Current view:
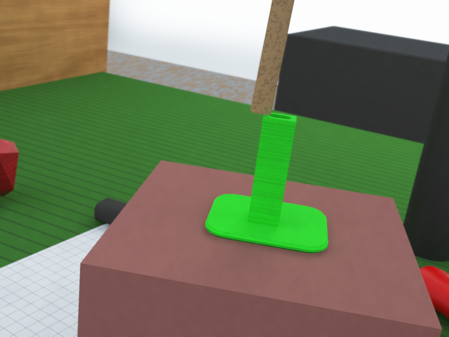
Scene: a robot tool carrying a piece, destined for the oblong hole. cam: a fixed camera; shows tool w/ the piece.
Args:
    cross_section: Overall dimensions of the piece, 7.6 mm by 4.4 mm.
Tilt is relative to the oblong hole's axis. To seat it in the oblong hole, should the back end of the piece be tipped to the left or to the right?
left
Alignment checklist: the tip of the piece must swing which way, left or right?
right
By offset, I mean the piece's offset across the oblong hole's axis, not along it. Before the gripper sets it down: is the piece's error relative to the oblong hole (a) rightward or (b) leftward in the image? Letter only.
b
